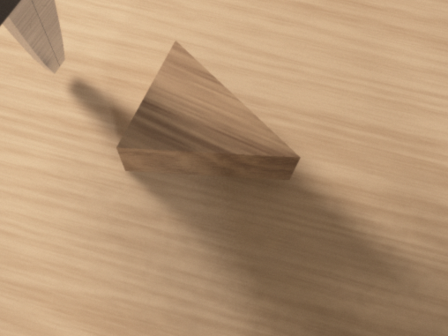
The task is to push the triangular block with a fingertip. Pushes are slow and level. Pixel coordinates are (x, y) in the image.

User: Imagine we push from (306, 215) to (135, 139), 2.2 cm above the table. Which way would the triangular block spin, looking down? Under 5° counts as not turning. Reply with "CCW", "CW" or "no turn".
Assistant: CW
